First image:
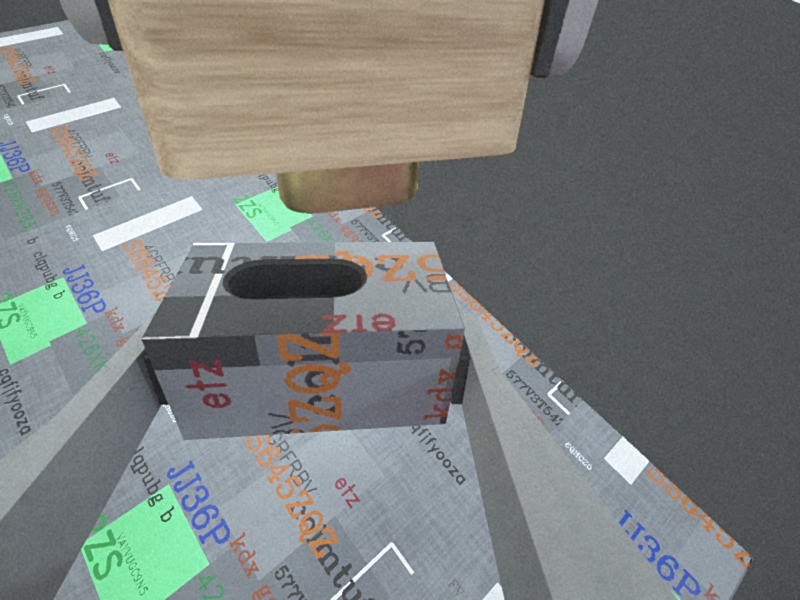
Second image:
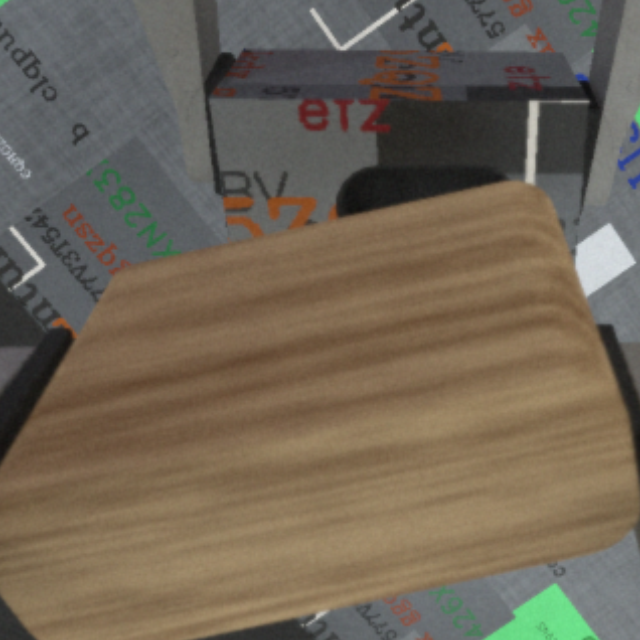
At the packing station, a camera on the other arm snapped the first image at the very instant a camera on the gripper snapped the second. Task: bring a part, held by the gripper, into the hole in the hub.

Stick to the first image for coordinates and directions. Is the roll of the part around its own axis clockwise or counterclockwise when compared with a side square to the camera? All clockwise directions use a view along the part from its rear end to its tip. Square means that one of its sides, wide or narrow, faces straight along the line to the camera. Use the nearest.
Counterclockwise
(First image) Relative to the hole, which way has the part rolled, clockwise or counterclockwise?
Counterclockwise
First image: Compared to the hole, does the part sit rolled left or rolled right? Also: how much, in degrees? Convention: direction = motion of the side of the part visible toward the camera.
Right, 13°
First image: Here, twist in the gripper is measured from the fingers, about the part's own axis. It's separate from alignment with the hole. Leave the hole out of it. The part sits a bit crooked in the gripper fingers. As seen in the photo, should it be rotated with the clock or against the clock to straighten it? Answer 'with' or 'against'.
with
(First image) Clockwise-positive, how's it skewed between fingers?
-13°
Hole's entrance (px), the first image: [296, 277]
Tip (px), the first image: [350, 197]
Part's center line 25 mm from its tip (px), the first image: [345, 39]
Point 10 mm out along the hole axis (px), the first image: [292, 234]
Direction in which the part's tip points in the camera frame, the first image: [-0.04, 0.80, 0.60]
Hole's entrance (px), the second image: [429, 208]
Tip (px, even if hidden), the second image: [347, 260]
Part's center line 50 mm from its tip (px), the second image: [315, 528]
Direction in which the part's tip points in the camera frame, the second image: [-0.10, -0.52, 0.85]
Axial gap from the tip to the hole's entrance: 17.9 mm
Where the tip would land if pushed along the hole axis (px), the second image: [356, 207]
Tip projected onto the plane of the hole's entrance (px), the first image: [351, 277]
